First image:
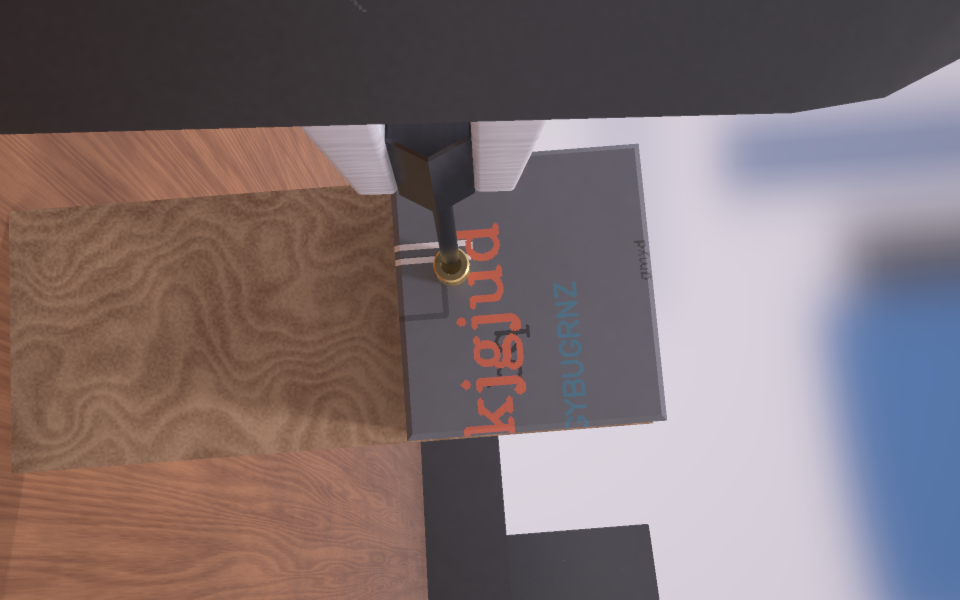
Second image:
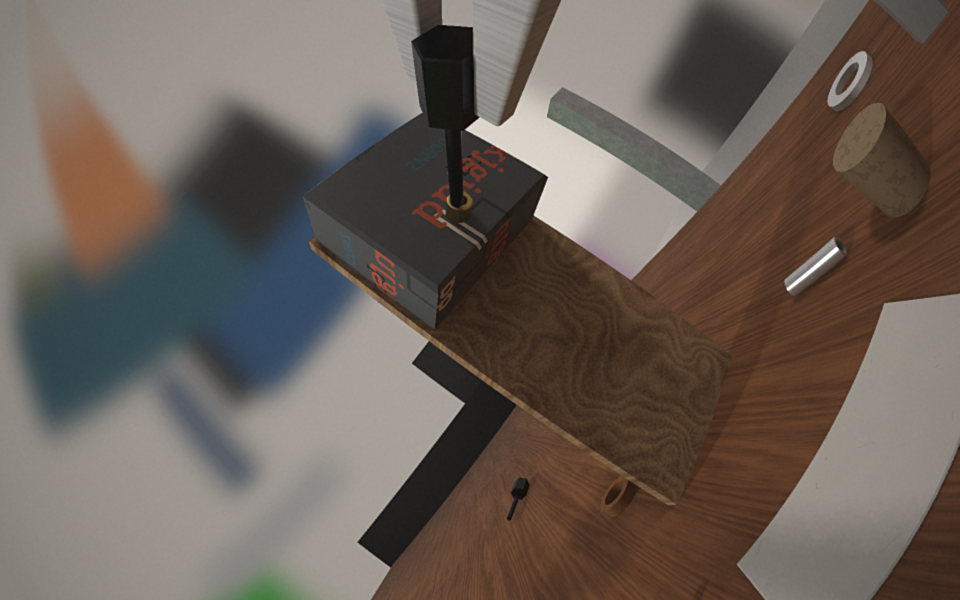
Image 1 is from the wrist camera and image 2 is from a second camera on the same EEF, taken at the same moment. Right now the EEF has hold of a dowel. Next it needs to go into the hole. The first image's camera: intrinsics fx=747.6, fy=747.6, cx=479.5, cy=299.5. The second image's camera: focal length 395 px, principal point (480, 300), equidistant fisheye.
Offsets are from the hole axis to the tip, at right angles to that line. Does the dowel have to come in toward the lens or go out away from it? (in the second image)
out
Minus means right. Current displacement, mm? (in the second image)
0.9 mm
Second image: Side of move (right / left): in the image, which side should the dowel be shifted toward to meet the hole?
Right
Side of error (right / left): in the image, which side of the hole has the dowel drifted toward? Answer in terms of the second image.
Left
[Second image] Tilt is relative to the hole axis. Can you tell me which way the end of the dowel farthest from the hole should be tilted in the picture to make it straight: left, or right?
Right
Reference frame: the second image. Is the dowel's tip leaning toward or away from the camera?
It's leaning away from the camera.
